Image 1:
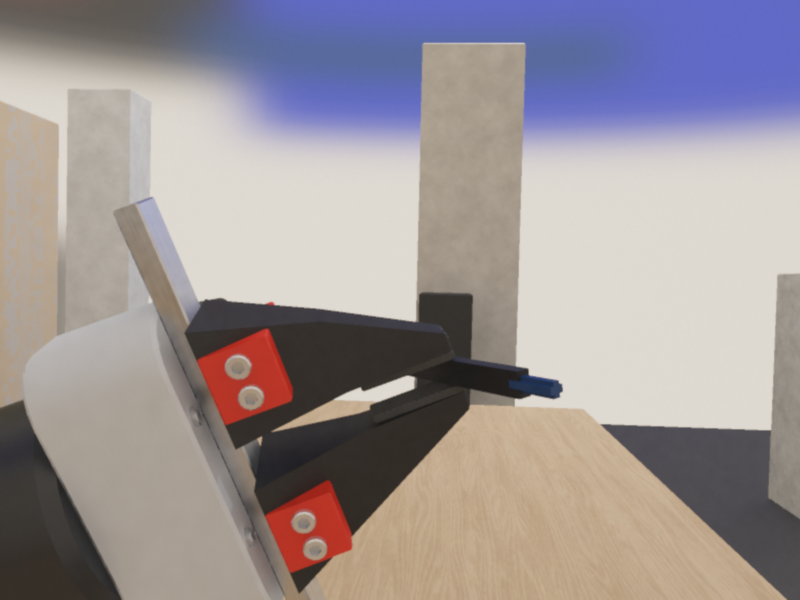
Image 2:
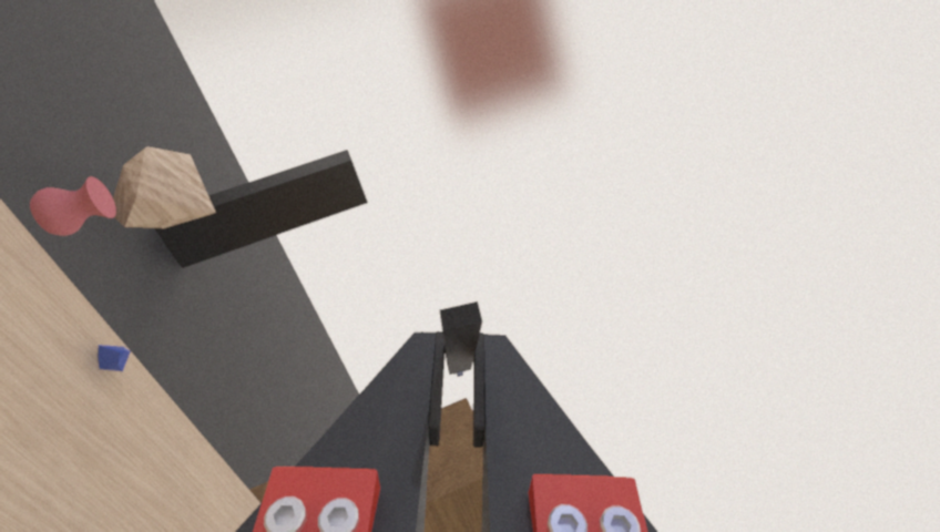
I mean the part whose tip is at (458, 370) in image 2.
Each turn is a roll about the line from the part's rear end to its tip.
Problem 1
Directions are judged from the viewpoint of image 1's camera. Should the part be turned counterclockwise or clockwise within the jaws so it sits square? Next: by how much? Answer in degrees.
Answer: counterclockwise, 15°
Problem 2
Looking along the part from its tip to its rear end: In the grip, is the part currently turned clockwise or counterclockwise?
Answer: clockwise
